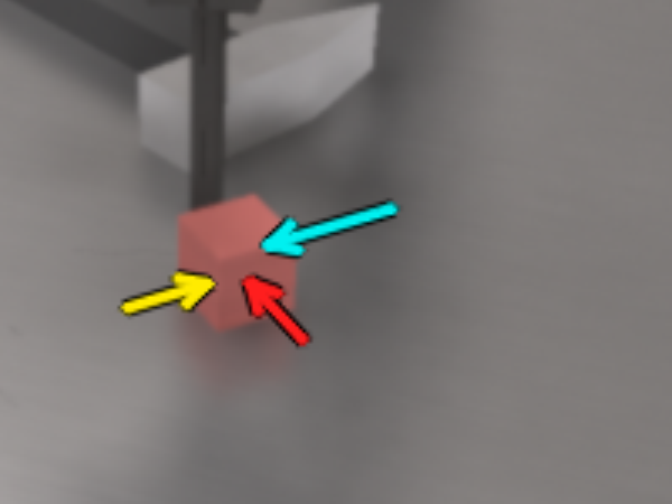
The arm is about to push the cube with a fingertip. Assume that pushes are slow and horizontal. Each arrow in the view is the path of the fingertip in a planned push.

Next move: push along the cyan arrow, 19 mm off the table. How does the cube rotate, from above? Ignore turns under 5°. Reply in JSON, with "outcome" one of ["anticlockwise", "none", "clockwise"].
{"outcome": "clockwise"}
